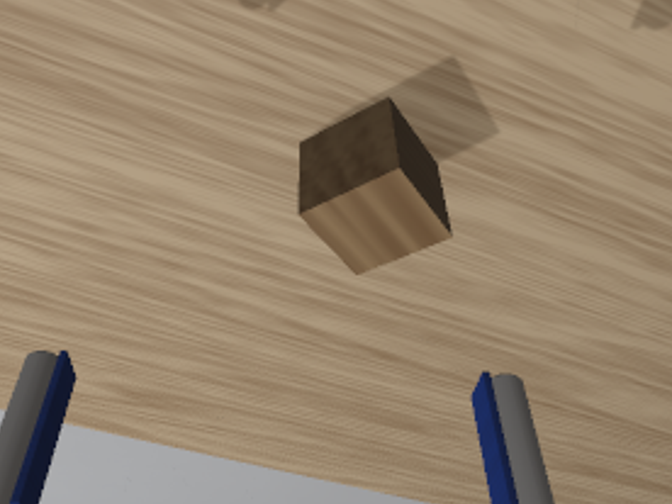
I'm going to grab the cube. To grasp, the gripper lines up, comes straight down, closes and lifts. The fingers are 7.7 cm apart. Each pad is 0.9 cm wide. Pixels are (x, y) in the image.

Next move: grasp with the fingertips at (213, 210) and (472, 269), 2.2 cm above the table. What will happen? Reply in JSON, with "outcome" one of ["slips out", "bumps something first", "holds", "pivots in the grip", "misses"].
{"outcome": "slips out"}
